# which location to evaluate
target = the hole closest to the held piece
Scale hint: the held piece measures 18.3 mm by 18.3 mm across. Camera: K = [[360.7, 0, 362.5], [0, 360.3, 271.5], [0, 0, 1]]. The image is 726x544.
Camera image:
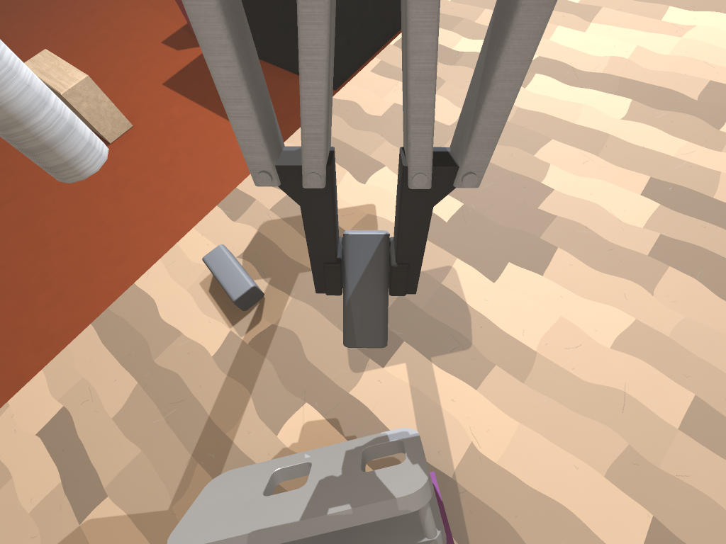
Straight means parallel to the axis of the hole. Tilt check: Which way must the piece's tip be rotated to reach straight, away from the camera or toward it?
The tip must be rotated 9° toward the camera.
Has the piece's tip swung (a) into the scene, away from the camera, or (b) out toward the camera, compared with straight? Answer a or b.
a
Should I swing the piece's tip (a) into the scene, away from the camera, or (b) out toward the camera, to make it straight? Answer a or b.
b
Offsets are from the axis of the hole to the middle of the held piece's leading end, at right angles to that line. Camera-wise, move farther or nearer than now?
Farther
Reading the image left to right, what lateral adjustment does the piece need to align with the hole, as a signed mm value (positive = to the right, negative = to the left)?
-5.8 mm
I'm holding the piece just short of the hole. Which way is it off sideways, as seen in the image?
Right.
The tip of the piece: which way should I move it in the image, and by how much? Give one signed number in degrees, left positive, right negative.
-15°
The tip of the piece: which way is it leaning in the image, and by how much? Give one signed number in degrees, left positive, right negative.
15°
